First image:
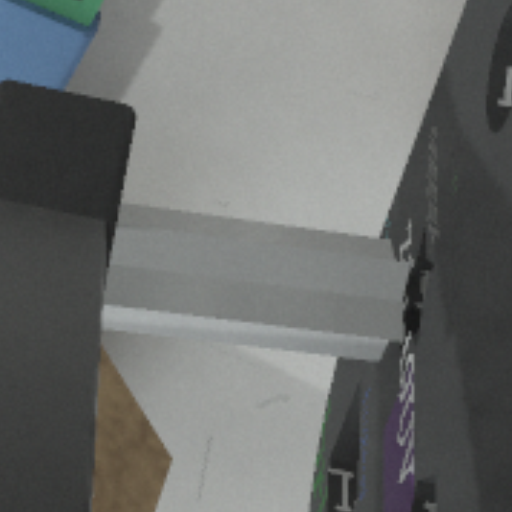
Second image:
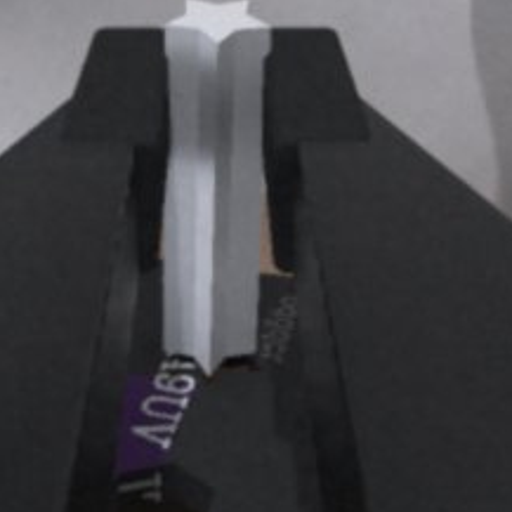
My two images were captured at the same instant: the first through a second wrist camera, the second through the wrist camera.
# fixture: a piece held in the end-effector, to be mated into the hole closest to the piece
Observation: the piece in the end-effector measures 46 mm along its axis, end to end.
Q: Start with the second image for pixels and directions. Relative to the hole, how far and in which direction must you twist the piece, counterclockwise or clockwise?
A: Twist it 14° clockwise.

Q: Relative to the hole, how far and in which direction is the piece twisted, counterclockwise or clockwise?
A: It's twisted 14° counterclockwise.

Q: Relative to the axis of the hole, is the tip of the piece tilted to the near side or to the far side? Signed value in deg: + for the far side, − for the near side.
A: 9

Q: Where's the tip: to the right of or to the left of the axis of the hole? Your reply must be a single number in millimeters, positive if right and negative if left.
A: -1.2

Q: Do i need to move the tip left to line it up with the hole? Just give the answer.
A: No

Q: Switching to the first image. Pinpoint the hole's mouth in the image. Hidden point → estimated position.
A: (416, 292)

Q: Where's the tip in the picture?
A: (390, 300)

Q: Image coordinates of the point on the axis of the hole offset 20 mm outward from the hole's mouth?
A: (216, 249)

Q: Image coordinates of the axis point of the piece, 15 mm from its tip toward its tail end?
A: (242, 281)

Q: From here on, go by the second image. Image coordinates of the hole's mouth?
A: (218, 354)

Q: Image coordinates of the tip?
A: (209, 340)

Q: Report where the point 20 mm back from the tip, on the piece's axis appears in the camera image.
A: (213, 210)

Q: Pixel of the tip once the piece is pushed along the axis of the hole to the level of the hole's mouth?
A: (209, 356)

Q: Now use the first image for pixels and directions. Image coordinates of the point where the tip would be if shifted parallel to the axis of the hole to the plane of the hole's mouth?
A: (413, 305)
